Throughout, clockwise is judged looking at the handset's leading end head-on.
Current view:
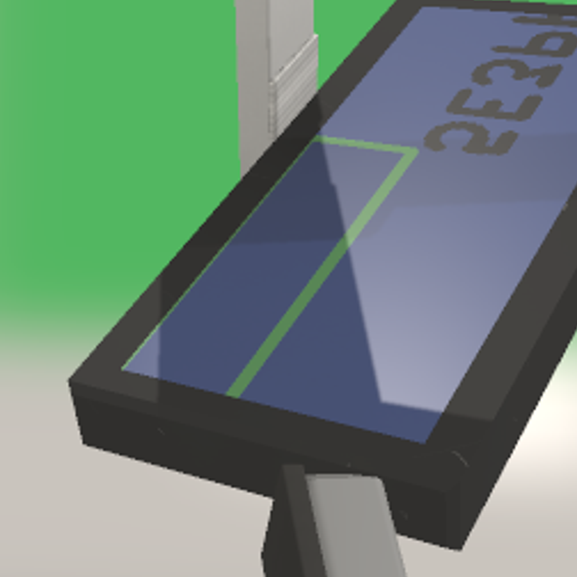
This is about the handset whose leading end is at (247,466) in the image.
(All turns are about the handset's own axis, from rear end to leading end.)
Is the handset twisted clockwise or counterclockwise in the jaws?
counterclockwise

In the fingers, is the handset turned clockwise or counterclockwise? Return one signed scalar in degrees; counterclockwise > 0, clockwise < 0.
5
